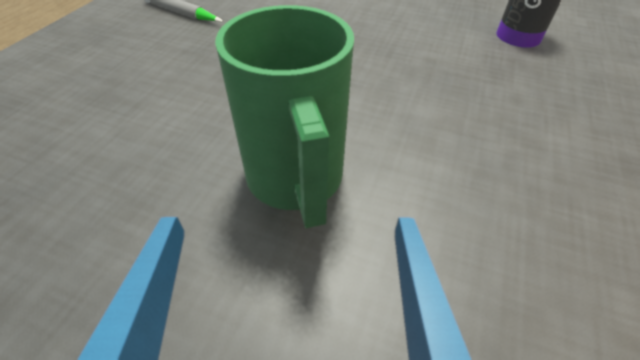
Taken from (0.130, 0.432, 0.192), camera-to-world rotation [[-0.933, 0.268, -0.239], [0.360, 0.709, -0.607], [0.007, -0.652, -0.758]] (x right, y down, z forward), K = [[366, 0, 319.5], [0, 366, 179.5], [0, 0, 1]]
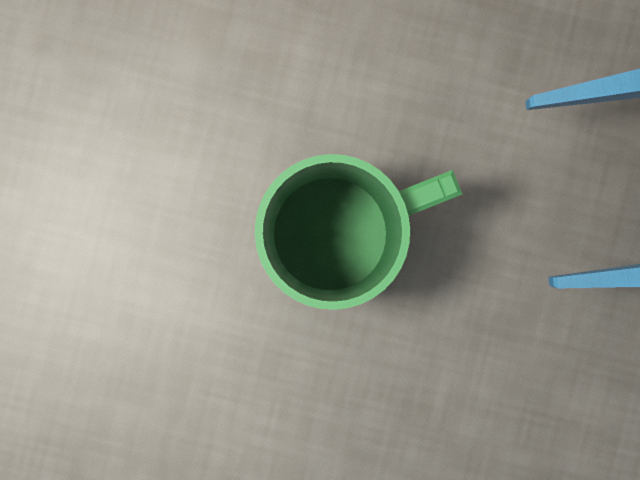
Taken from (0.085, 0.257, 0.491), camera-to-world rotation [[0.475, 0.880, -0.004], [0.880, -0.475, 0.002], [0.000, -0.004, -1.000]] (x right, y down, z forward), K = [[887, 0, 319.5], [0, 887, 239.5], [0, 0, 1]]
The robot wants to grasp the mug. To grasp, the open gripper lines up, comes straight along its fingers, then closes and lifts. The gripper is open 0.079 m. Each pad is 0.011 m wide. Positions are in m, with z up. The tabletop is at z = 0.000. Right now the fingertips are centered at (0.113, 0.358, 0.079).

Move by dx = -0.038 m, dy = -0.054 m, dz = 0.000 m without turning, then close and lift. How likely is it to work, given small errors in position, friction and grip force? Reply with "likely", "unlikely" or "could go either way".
likely
